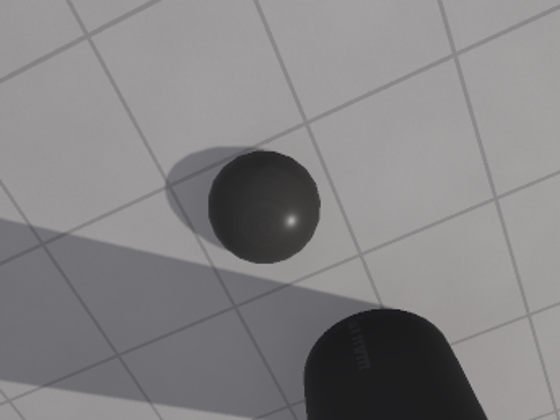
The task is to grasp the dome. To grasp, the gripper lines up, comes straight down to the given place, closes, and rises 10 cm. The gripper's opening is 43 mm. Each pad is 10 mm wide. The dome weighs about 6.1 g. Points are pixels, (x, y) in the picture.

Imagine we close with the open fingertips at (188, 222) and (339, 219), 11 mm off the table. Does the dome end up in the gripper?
No.
